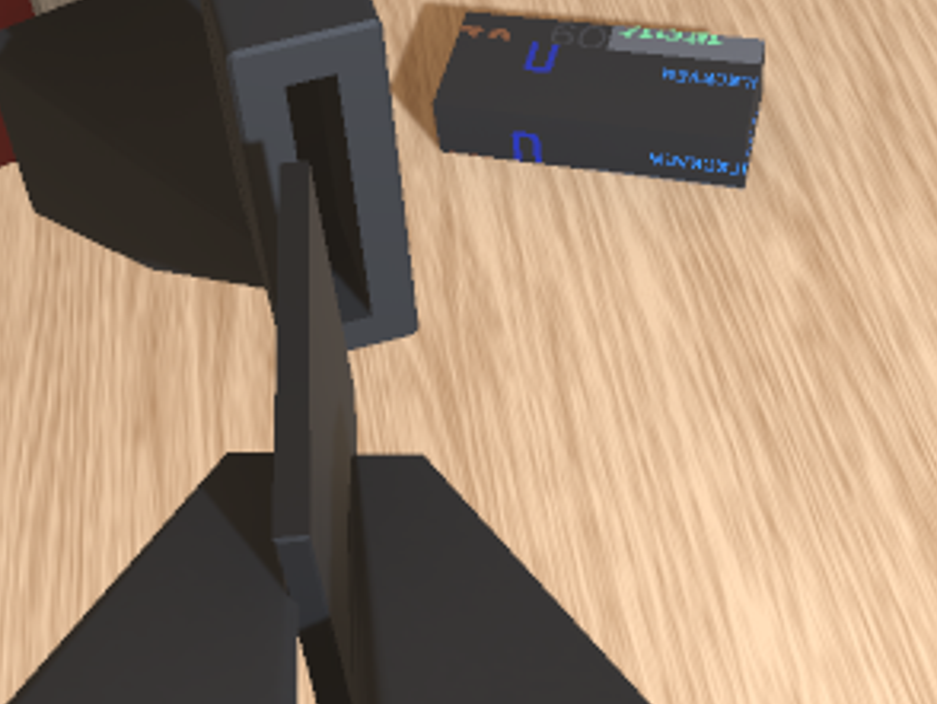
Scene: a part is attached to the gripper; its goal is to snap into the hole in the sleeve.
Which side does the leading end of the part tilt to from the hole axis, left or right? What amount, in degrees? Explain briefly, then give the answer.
Leading end at (319, 282)
30 mm back along its center line: (323, 636)
If it were straight, that would be at (425, 627)
The difference has a component of 100.1 px left
At about 16.75 px/mm, that's 100.1 / 16.75 = 6.0 mm
Its back end leans asin(6.0 / 30) = 12° that way, so its leading end points right
Answer: right, 12 degrees

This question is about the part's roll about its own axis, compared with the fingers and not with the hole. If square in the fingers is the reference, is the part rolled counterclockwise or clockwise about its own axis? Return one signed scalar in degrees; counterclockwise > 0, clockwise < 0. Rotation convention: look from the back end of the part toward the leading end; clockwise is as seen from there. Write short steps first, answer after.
Across its leading end, its midline runs from (305, 284) to (333, 280)
Square in the fingers, that would run from (305, 282) to (333, 282)
So it's rolled about 10° counterclockwise
Answer: 10

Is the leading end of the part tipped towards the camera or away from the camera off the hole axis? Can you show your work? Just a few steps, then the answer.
If it were straight, the part would be seen about 46° from end-on
It's seen about 44° from end-on
Its back end leans 46 - 44 = 2° towards the camera, so its leading end points away from the camera
Answer: away

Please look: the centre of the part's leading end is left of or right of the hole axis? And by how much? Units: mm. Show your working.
Leading end at (319, 282), hole at (331, 208)
Gap along the axis ≈ 7.2 mm
Pushed straight in, it lands at (299, 218)
Its miss has a component of 33.2 px left
Scale that way ≈ 12.89 px/mm
Offset = 33.2 / 12.89 = 2.6 mm
Answer: left, 2.6 mm

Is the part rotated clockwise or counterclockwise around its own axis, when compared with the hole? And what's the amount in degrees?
counterclockwise, 2 degrees

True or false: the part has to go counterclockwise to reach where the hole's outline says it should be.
False.

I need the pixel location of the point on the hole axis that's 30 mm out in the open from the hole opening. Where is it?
(434, 517)

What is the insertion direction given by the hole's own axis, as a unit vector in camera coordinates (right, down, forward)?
[-0.22, -0.59, 0.78]

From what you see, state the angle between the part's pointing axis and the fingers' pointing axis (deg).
0 degrees

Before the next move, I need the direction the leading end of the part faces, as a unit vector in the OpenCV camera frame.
[-0.01, -0.60, 0.80]
